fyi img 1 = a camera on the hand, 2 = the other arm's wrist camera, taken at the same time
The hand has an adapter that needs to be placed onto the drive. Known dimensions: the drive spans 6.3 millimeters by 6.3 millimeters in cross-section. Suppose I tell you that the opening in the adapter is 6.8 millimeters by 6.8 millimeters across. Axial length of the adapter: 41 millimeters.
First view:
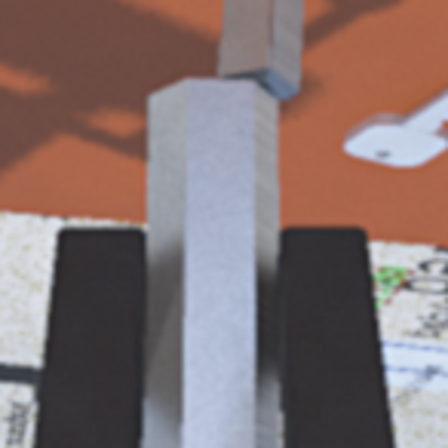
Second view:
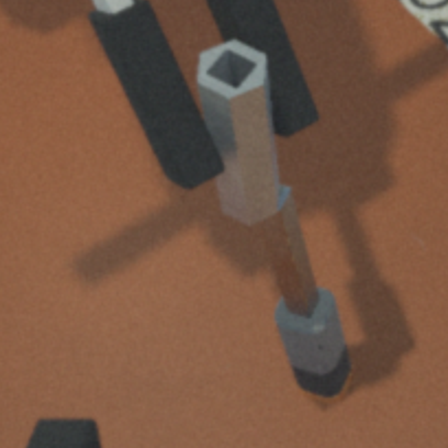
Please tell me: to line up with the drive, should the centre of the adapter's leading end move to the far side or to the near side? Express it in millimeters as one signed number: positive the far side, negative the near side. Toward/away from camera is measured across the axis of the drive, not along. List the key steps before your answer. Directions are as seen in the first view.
The first view: leading end at x=214, y=96, drive at x=257, y=93
The second view: leading end at x=251, y=200, drive at x=270, y=192
Let g be the gap along the axis, d the offset away from the first view's camera, and s the offset to the right in the first view
s ≈ -4.4 mm
In the first view it looks 0.6 mm out along the axis: 0.91 g + 0.42 d + 0.01 s = 0.6
In the second view it looks -0.3 mm out along the axis: 0.61 g - 0.74 d + 0.27 s = -0.3
Solving: g = 0.9 mm, d = -0.4 mm
=> 0.4
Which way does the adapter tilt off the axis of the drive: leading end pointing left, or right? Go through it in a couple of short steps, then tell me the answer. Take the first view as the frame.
Leading end at x=214, y=96
30 mm back along its center line: x=211, y=395
If it were straight, that would be at x=190, y=388
The difference has a component of 21.6 px right
At about 10.64 px/mm, that's 21.6 / 10.64 = 2.0 mm
Its tail end leans asin(2.0 / 30) = 4° that way, so its leading end points left
=> left
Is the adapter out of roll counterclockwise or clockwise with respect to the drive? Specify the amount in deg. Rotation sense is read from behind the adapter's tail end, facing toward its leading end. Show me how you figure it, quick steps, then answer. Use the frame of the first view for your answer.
Across its leading end, its midline runs from x=163, y=103 to x=266, y=89
Matched to the drive, that would run from x=167, y=105 to x=262, y=86
So it's rolled about 10° clockwise
=> clockwise, 10°
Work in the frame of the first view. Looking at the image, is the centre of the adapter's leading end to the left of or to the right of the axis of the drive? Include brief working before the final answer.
Leading end at x=214, y=96, drive at x=257, y=93
Gap along the axis ≈ 0.9 mm
Pushed straight on, it lands at x=214, y=88
Its miss has a component of 43.3 px left
Scale that way ≈ 9.85 px/mm
Offset = 43.3 / 9.85 = 4.4 mm
=> left
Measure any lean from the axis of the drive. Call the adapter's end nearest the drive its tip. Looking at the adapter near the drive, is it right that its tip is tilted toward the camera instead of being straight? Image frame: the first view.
Yes
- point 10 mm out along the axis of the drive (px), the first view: x=251, y=185
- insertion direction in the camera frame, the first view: [0.07, -0.89, 0.44]
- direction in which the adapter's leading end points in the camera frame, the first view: [0.00, -0.94, 0.35]
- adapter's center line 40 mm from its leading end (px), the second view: x=232, y=71
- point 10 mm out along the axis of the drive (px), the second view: x=262, y=163
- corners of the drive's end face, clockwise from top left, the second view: x=264, y=180, x=287, y=186, x=277, y=205, x=254, y=199
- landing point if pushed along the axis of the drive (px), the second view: x=251, y=202
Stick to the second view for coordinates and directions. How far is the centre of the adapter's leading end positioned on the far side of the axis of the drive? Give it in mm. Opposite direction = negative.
-1.0
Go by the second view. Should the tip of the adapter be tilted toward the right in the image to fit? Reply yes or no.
yes
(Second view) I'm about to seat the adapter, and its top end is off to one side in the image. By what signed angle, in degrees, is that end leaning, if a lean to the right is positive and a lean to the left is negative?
5°
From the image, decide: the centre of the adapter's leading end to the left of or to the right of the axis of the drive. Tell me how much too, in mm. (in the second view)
left, 4.3 mm
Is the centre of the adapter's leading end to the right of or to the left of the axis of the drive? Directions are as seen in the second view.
left
